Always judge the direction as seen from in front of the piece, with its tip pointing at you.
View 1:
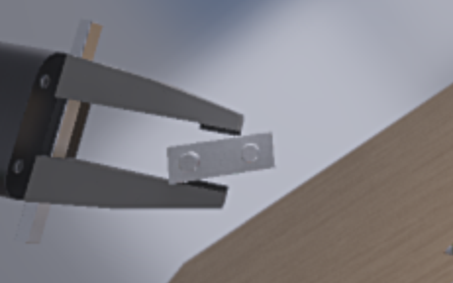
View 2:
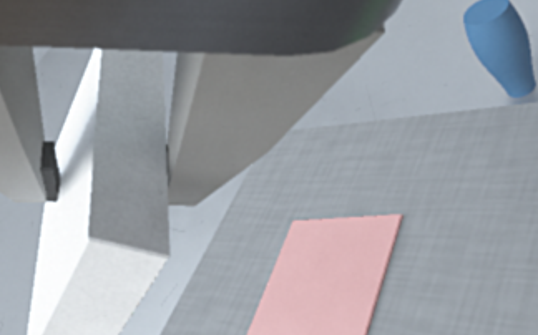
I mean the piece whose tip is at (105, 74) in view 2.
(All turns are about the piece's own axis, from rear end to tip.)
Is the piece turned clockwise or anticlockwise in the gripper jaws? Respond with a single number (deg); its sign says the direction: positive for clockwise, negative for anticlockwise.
-18
